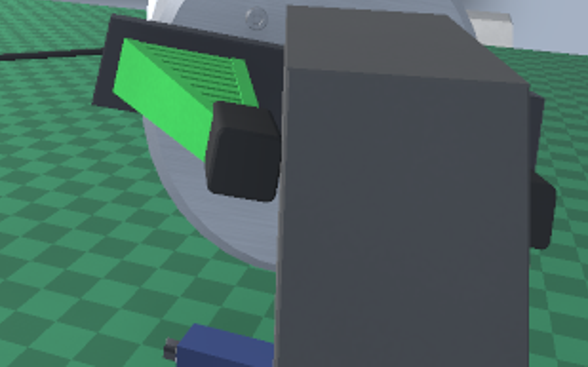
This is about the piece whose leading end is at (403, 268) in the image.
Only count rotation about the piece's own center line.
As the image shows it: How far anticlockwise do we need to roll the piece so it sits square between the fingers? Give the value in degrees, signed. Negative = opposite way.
-9
